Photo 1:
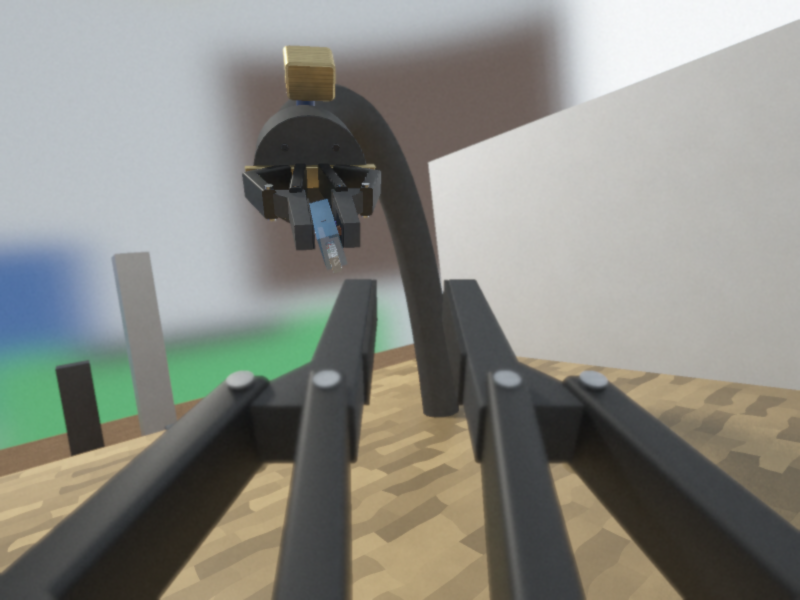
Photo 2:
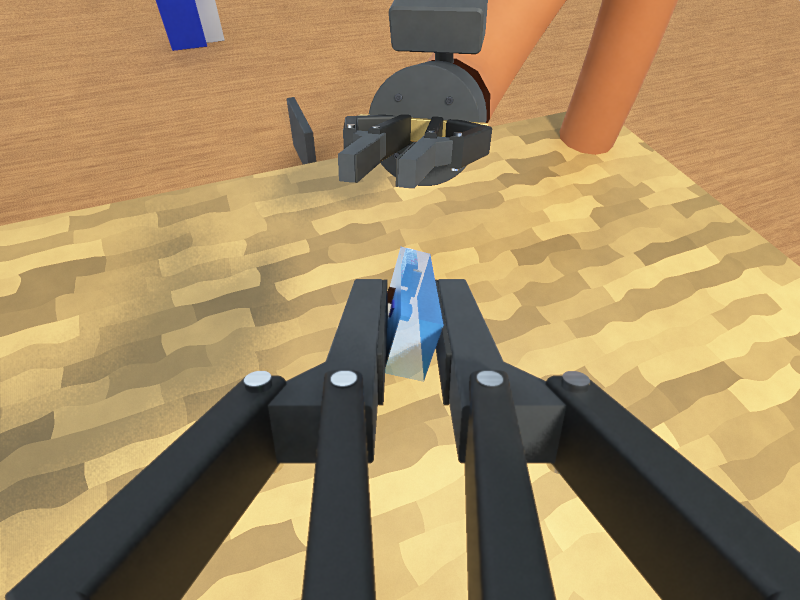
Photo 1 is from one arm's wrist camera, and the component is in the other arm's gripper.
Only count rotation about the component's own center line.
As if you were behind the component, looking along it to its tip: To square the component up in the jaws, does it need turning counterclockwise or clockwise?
Counterclockwise
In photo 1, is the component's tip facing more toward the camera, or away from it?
Toward
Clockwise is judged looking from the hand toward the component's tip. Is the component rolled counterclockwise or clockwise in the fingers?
Clockwise
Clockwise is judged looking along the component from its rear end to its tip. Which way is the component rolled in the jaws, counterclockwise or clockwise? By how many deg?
15 degrees clockwise
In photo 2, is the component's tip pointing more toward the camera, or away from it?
Away
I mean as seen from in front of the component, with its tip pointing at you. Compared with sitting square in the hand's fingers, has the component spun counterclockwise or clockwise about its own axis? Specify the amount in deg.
15 degrees counterclockwise
